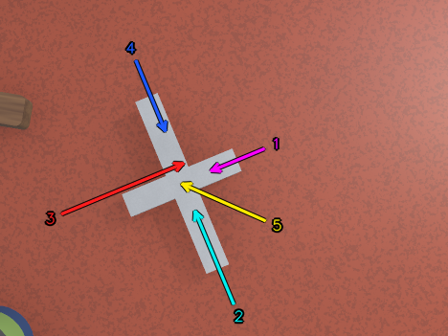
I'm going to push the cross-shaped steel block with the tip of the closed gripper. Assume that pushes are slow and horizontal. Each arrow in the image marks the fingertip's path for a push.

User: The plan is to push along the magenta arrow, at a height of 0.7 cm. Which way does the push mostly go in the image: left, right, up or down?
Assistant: left

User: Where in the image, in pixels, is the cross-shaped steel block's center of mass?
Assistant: (181, 183)

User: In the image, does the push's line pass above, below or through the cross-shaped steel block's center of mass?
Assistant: Through it

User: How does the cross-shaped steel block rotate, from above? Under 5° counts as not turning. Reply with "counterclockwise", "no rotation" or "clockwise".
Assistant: no rotation
